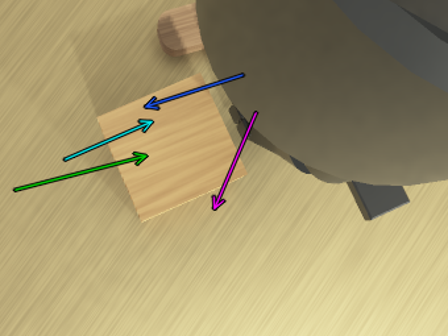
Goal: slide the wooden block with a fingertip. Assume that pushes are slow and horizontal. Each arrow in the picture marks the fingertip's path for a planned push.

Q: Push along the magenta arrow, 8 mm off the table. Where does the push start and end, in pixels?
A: From [256, 112] to [214, 208]

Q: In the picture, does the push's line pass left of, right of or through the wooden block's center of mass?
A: Right of it

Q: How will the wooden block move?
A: It slides, and turns clockwise by about 35° (seen from above).
